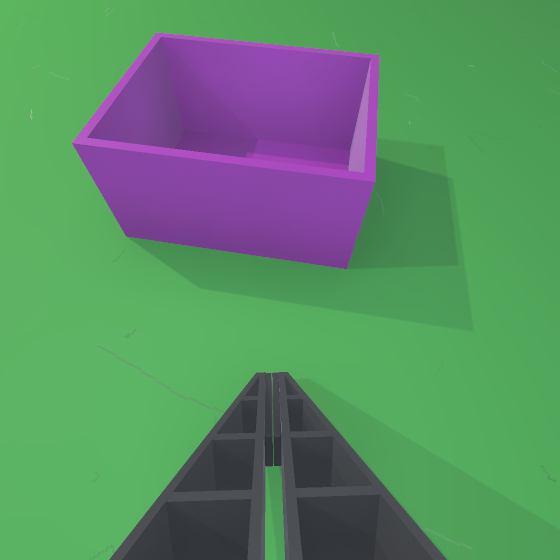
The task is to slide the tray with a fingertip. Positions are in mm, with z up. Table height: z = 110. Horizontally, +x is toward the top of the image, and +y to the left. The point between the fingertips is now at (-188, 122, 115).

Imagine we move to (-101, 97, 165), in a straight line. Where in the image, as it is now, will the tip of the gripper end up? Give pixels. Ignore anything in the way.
(338, 126)

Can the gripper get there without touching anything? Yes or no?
No

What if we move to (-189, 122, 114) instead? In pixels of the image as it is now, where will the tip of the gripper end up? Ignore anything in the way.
(272, 390)

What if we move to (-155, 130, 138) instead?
(252, 280)
